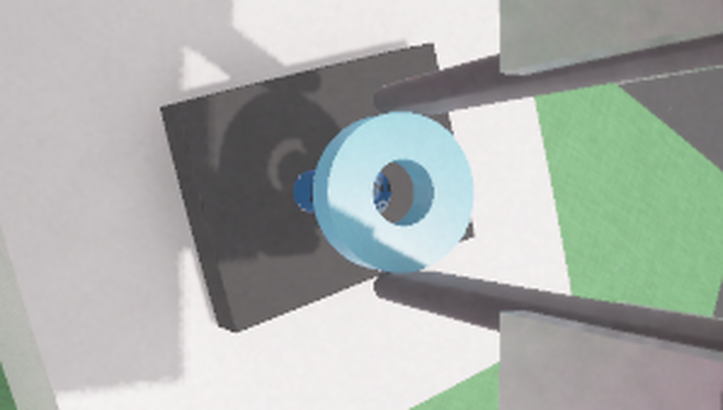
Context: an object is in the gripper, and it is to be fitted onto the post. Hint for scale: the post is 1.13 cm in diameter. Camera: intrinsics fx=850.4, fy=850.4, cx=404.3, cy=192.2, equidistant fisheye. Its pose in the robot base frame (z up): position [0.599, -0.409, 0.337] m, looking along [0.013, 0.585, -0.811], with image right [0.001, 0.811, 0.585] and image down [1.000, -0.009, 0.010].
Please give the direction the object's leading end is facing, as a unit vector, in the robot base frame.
[0.01, 0.19, -0.98]
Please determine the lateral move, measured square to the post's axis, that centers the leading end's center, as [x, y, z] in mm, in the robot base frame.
[0.0, 0.0, 0.0]
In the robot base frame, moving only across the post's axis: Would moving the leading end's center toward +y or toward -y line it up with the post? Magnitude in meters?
0.0000 m
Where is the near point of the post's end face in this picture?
(352, 192)
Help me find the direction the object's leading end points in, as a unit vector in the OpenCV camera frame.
[-0.42, 0.00, 0.91]
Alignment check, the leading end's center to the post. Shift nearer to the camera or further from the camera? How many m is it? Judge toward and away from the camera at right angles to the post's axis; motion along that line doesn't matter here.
0.0000 m
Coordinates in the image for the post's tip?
(372, 192)
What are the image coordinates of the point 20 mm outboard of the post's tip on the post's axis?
(422, 193)
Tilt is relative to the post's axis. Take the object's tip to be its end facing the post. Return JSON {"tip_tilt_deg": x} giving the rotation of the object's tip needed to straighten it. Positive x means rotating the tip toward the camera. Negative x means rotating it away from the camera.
{"tip_tilt_deg": 11.0}
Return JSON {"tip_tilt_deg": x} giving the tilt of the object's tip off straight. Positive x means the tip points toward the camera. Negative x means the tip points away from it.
{"tip_tilt_deg": -11.0}
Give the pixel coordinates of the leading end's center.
(385, 192)
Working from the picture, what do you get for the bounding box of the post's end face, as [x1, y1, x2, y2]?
[352, 169, 391, 215]
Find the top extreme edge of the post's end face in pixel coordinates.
(372, 169)
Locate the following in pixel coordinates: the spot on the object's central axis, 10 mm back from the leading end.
(403, 192)
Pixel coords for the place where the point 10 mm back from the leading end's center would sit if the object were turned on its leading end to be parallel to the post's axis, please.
(410, 193)
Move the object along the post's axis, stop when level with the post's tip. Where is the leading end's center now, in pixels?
(372, 192)
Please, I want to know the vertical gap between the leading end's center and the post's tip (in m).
0.0056 m
